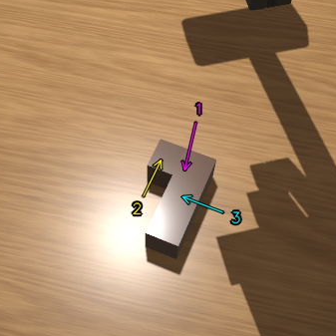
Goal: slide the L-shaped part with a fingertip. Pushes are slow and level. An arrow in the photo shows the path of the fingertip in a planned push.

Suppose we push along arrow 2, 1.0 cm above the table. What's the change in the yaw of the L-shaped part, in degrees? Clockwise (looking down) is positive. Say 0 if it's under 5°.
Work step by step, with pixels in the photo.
The push goes from (143, 196) to (161, 160).
In the photo, it goes mostly up.
The center of mass is at (177, 194).
The push's line passes left of the center of mass.
Pushing up, left of the center of mass, turns it clockwise.
Answer: 35
